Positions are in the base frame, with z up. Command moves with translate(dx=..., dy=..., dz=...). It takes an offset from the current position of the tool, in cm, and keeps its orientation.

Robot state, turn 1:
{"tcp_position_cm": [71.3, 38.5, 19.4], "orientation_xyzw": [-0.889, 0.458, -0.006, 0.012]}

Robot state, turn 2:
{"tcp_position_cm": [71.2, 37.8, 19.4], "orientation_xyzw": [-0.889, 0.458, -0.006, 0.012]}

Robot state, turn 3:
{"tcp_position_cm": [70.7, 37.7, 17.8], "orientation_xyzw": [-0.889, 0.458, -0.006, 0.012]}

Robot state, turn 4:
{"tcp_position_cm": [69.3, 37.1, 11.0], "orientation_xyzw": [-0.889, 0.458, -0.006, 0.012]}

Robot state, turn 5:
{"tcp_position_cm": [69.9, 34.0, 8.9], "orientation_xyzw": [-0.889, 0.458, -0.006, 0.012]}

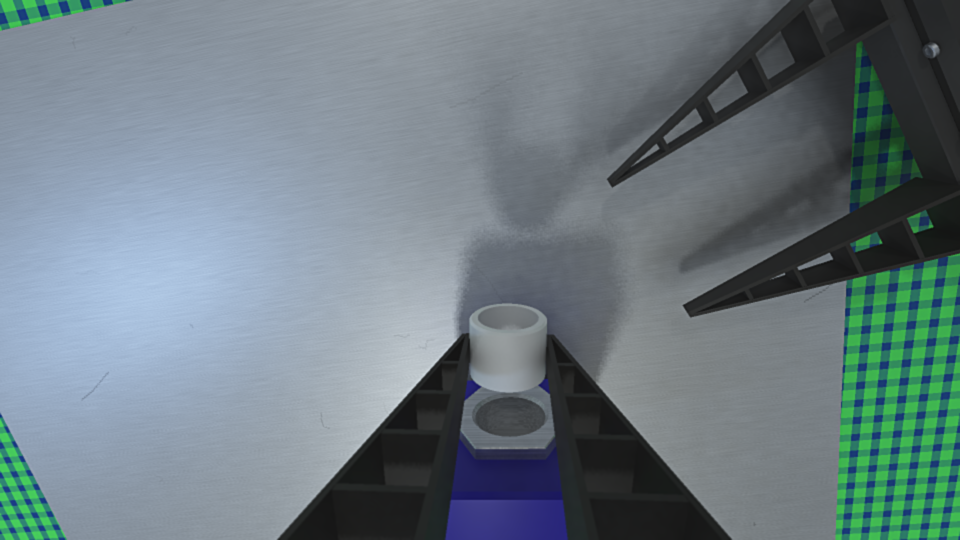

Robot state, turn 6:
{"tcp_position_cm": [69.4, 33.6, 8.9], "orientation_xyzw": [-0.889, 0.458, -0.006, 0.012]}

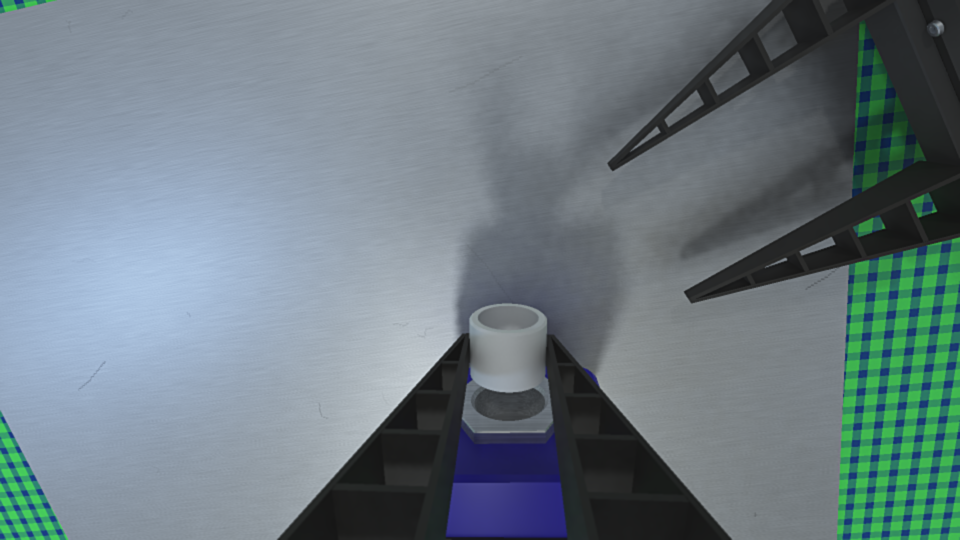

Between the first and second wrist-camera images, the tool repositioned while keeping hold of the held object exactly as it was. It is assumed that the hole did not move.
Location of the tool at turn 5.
[69.9, 34.0, 8.9]
